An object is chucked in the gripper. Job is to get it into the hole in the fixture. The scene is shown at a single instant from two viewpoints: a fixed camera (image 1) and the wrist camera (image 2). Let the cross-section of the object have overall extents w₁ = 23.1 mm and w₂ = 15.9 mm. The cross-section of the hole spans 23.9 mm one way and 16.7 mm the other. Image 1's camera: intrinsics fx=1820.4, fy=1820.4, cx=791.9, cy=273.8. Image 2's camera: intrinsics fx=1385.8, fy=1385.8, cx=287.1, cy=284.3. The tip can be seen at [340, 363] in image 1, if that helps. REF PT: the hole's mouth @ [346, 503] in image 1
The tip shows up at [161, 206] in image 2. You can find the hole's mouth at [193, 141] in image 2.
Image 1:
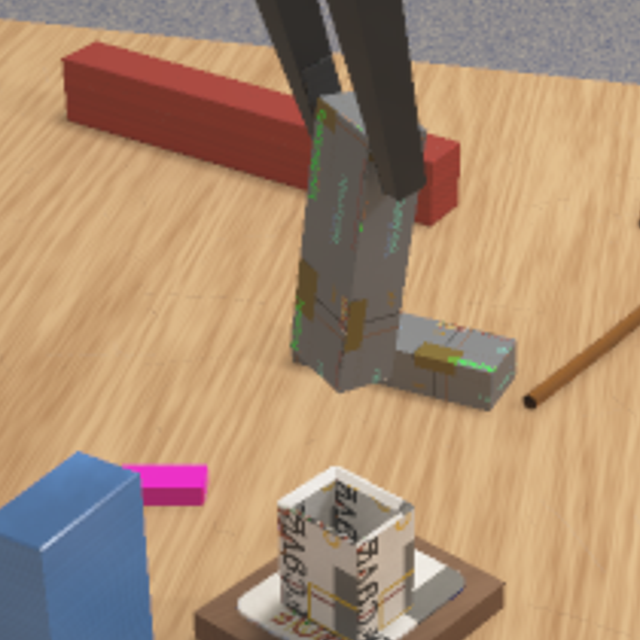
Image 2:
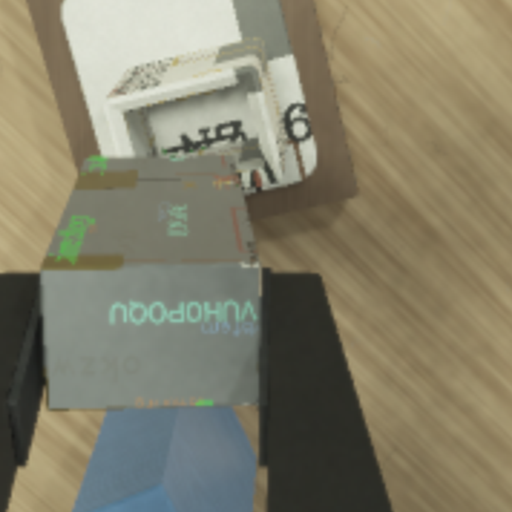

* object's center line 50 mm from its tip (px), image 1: [361, 199]
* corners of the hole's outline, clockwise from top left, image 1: [291, 501], [335, 473], [400, 506], [357, 536]
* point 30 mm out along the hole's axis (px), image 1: [345, 413]
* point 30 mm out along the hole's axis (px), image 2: [179, 180]
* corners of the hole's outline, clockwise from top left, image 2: [120, 113], [243, 84], [265, 169], [144, 197]
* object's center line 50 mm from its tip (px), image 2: [156, 282]
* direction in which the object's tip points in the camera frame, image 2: [-0.08, -0.24, 0.97]
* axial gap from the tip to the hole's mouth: 45.1 mm
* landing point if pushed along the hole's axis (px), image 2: [185, 143]
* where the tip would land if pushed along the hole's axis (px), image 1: [341, 501]

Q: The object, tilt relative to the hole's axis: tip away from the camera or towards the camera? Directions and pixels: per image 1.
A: away

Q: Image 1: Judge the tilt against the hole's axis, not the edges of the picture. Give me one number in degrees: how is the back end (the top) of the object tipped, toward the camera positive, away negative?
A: +2°

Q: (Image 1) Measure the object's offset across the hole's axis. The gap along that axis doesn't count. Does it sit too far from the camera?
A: Yes.

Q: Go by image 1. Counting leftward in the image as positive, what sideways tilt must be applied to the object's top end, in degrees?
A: 6°

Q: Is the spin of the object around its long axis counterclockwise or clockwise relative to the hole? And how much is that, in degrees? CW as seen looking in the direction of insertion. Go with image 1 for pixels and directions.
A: clockwise, 14 degrees

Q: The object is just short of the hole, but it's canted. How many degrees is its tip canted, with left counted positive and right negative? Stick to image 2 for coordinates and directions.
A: +5°

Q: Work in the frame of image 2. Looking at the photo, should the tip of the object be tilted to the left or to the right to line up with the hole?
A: To the right.
